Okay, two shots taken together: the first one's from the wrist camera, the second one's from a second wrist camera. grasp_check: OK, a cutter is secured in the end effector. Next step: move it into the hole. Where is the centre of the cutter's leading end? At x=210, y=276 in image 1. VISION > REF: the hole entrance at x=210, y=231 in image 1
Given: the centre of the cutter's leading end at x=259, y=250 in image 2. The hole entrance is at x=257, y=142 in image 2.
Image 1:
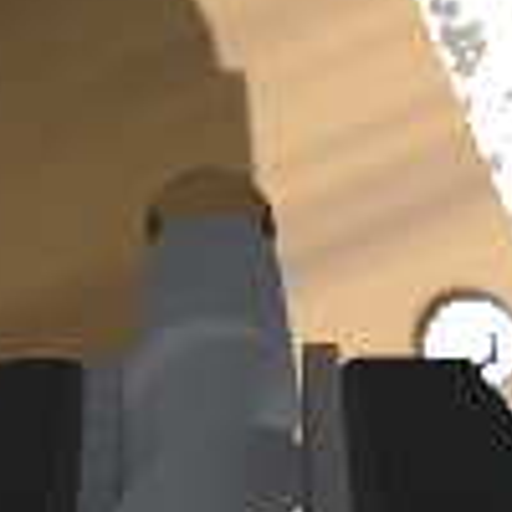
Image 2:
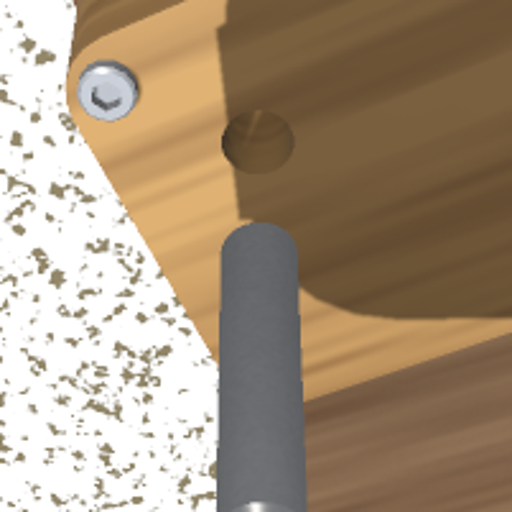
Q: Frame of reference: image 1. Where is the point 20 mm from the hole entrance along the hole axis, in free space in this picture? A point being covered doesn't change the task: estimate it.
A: x=210, y=274

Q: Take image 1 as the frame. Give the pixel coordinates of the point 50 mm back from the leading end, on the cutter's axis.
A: x=211, y=443

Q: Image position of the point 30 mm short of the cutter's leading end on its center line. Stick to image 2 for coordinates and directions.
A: x=260, y=445

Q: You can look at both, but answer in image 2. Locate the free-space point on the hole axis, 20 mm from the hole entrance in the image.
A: x=258, y=247

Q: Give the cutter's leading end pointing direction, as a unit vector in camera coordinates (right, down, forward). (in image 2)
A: [0.01, -0.72, 0.69]

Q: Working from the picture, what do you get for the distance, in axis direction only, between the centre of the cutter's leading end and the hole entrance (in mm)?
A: 20.6 mm

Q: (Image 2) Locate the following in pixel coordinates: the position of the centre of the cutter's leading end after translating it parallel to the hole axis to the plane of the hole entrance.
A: x=257, y=142

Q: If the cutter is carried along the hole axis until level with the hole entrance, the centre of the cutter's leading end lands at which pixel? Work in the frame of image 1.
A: x=210, y=231

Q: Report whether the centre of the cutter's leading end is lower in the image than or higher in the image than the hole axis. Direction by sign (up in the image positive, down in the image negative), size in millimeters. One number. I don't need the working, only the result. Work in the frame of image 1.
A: 0.0

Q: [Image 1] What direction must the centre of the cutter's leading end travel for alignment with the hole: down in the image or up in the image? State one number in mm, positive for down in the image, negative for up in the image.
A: 0.0

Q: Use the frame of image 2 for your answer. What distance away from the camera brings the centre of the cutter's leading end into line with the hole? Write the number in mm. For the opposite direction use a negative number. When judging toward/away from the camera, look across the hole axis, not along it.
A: 0.0
